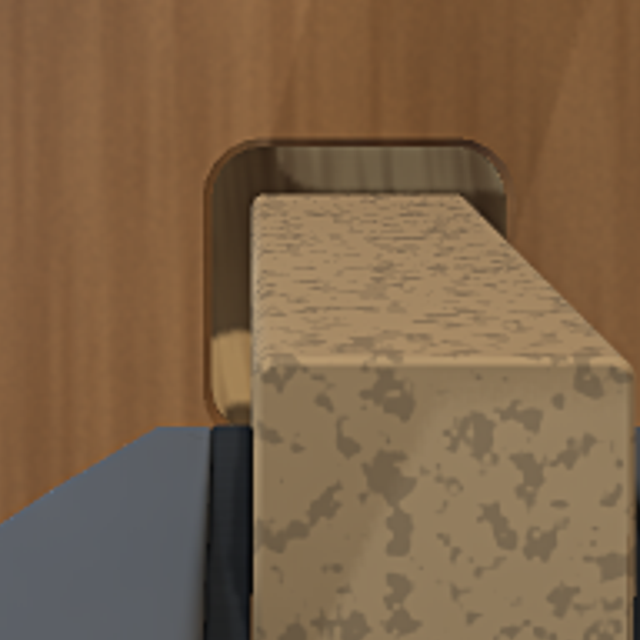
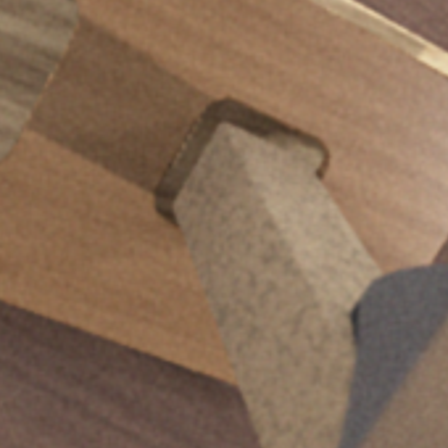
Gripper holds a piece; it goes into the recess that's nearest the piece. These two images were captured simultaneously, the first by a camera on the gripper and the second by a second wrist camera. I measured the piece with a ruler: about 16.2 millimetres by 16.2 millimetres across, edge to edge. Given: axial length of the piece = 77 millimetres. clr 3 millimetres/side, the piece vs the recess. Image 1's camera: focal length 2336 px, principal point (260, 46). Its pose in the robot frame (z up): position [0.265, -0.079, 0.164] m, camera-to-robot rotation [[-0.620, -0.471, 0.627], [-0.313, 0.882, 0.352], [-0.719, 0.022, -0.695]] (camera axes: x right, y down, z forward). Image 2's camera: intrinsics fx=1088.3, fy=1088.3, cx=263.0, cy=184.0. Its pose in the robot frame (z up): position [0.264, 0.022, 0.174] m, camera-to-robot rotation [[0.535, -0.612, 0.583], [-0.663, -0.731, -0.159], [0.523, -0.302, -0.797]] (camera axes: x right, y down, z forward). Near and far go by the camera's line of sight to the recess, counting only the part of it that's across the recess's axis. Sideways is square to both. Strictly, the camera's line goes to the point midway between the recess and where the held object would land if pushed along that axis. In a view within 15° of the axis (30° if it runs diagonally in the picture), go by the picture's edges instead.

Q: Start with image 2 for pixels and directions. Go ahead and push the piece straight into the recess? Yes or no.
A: Yes. It's lined up and straight, so push it straight in.
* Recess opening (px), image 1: (359, 294)
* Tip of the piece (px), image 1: (359, 302)
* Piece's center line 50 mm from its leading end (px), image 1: (403, 428)
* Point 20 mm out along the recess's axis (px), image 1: (371, 335)
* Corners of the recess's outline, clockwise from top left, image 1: (211, 147), (507, 147), (506, 440), (211, 440)
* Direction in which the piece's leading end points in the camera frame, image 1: [0.00, -0.03, 1.00]
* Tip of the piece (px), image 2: (240, 183)
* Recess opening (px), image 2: (241, 182)
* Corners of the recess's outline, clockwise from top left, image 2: (215, 92), (335, 150), (264, 264), (145, 214)
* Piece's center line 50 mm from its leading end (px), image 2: (334, 367)
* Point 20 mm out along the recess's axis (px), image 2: (271, 241)
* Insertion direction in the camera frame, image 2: [-0.23, -0.42, 0.88]
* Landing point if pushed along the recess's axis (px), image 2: (238, 181)
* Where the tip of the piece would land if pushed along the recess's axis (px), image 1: (359, 300)
